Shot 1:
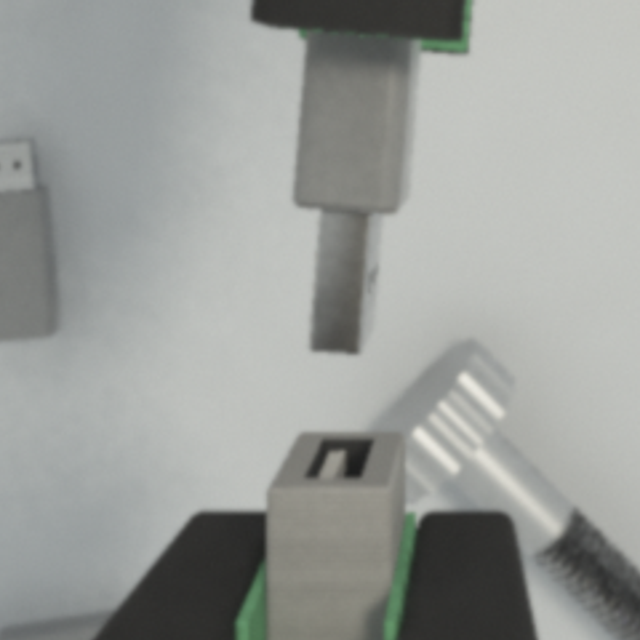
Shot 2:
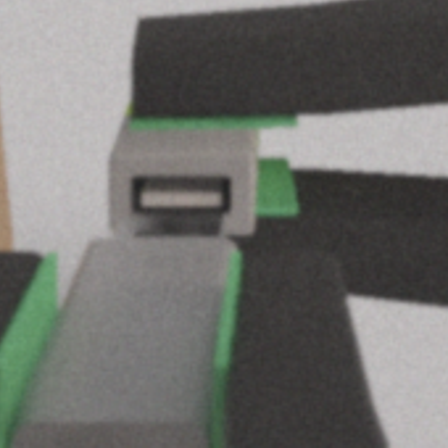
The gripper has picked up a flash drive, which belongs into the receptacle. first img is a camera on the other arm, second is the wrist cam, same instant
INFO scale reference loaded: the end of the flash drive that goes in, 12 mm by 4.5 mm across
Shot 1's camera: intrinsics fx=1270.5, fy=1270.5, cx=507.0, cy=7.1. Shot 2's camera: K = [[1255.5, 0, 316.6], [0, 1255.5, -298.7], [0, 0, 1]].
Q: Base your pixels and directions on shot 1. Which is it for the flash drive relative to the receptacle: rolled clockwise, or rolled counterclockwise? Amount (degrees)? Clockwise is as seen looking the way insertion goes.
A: 0 deg
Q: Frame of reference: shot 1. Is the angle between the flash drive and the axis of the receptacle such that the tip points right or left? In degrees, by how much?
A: left, 4 deg
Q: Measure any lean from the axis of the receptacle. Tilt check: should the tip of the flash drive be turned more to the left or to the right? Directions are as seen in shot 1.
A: right
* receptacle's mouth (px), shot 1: [341, 457]
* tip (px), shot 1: [342, 340]
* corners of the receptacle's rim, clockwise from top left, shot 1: [322, 438], [375, 438], [361, 478], [303, 478]
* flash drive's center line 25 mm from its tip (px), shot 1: [365, 59]
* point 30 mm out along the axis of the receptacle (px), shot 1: [343, 116]
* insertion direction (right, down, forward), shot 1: [0.00, 1.00, -0.07]
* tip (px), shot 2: [172, 233]
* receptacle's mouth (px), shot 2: [180, 195]
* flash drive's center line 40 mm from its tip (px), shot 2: [123, 426]
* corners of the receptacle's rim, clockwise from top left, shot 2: [130, 175], [231, 175], [231, 214], [130, 214]
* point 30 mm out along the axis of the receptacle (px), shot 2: [153, 328]
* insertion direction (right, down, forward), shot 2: [-0.02, -0.05, 1.00]
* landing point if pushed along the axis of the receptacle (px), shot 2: [180, 194]
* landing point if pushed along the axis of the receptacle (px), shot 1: [341, 457]
